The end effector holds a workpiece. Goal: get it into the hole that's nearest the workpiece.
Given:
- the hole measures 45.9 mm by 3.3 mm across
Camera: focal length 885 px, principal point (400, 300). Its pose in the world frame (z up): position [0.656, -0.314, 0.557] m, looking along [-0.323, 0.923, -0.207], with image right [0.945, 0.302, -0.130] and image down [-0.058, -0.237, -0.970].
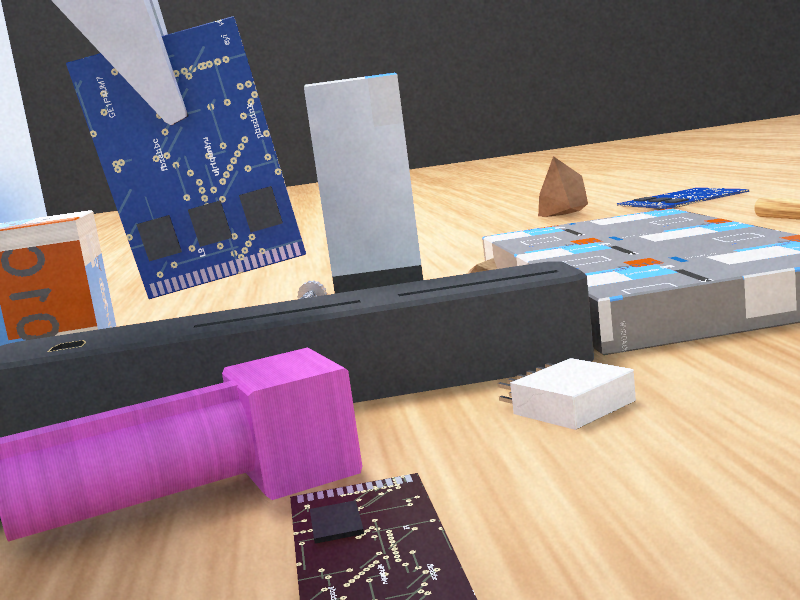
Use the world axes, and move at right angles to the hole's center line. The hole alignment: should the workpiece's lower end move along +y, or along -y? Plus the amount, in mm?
4.5 mm +y

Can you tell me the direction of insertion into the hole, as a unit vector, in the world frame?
[0.00, 0.00, -1.00]

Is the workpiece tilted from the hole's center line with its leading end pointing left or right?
Right

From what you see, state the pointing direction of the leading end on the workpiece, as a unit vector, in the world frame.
[0.12, 0.07, -0.99]

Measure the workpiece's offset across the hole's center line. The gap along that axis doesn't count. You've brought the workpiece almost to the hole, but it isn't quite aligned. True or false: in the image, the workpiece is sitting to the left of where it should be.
True

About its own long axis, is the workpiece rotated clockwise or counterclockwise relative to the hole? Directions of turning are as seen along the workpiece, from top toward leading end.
Clockwise
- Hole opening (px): (277, 313)
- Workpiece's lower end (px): (228, 276)
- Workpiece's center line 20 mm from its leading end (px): (204, 205)
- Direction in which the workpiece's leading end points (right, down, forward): [0.26, 0.94, 0.23]
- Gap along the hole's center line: 12.1 mm
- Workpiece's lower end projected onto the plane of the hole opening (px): (235, 319)
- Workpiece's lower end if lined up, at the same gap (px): (270, 270)
